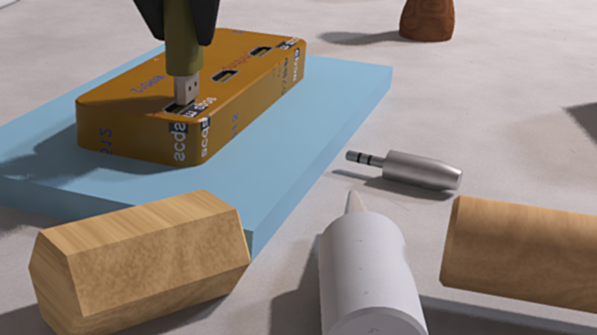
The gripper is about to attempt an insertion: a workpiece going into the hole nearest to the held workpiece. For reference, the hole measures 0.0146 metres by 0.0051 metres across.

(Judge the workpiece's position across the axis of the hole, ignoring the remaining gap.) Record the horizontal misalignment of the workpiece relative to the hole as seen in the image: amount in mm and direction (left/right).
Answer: 2.2 mm right
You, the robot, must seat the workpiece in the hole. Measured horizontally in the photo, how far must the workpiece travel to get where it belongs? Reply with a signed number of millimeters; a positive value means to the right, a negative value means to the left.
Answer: -2.2 mm
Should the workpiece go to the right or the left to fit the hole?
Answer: It should go to the left.
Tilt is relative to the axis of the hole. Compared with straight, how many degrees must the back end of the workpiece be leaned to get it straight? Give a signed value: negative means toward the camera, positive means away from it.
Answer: -4°
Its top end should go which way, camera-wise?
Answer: Toward the camera.
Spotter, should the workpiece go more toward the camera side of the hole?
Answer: Yes
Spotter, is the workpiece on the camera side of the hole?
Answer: No
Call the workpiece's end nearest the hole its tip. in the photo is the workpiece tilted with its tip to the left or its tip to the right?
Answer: right
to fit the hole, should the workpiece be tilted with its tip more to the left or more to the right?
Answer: left
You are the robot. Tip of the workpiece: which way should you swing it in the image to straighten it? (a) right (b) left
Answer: b
